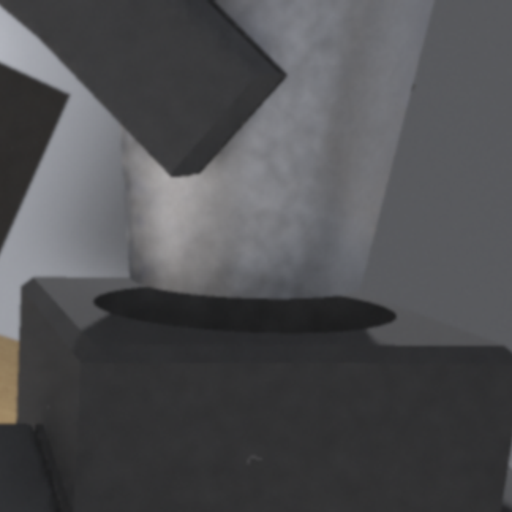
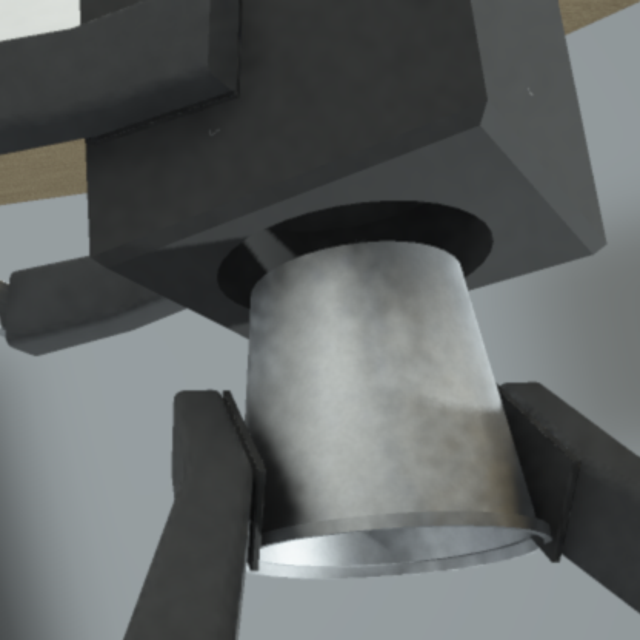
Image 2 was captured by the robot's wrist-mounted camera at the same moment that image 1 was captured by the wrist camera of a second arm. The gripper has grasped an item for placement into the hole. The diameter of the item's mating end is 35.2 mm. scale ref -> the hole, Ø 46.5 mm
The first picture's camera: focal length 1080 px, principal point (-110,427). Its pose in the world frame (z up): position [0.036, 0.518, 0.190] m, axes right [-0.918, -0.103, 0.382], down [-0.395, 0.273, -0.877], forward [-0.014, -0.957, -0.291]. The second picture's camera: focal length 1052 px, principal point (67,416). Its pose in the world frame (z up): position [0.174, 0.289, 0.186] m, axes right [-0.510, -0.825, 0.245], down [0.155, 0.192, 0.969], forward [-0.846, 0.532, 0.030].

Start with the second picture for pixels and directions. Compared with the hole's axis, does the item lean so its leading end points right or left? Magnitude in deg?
0°

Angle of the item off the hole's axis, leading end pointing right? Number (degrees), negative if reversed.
0

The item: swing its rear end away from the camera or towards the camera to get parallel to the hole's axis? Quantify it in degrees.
0°

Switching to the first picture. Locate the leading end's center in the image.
(241,280)

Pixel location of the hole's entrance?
(239,305)

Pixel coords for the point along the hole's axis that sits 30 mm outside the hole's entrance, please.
(256,111)

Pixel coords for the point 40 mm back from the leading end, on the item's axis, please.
(265,13)

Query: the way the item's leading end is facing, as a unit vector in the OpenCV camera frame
[0.00, 0.96, 0.28]

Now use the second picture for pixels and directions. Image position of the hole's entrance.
(351,266)

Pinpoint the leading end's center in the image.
(353,287)

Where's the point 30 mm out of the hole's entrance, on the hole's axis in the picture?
(371,431)

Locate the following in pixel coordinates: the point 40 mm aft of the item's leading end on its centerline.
(380,515)

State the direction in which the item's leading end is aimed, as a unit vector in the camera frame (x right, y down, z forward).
[-0.03, -0.96, 0.30]

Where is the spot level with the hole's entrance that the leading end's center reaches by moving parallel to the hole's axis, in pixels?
(351,266)

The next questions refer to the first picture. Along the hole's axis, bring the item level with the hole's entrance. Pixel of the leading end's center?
(239,305)

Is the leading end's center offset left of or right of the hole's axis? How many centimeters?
Right, 0.01 cm

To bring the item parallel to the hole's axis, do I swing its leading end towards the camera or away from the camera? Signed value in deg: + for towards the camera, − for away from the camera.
0
